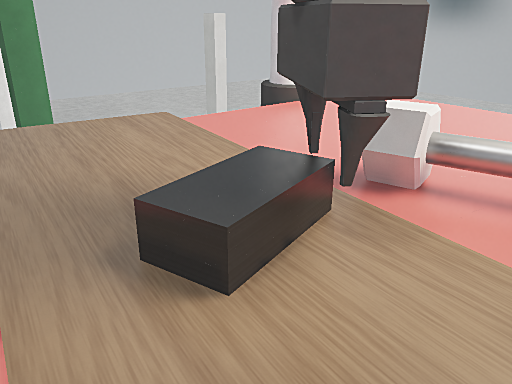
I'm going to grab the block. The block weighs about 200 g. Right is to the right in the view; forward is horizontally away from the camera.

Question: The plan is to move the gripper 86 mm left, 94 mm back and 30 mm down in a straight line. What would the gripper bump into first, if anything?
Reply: The block
